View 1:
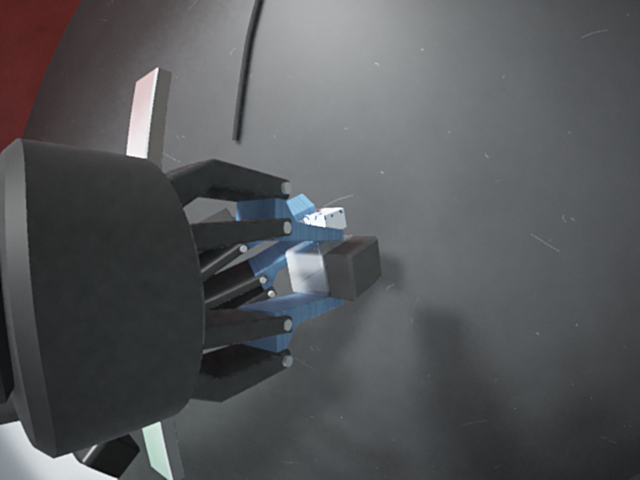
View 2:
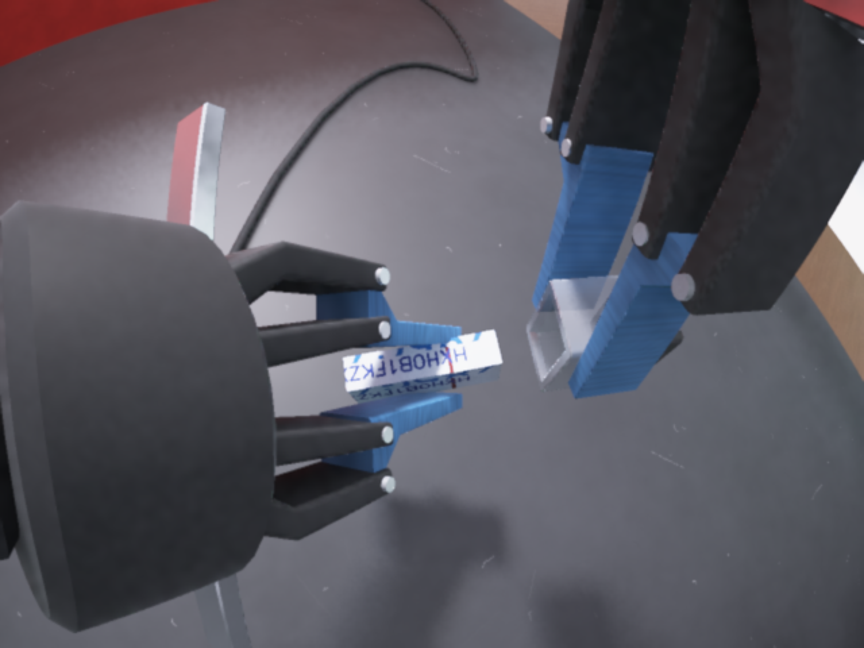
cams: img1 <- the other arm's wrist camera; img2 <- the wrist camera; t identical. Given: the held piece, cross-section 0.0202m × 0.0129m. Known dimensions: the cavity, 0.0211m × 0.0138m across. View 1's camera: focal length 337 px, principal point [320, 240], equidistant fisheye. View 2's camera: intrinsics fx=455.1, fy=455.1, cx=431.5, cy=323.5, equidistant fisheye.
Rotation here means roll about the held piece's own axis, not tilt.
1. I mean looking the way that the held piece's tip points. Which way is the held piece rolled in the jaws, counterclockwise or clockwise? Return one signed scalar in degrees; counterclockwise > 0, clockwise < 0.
24
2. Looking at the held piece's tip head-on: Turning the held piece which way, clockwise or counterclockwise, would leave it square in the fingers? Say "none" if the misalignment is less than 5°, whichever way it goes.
counterclockwise
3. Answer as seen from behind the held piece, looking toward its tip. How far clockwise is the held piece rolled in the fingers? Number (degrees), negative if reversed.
-24
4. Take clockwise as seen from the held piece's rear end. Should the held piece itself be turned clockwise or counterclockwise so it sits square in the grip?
clockwise
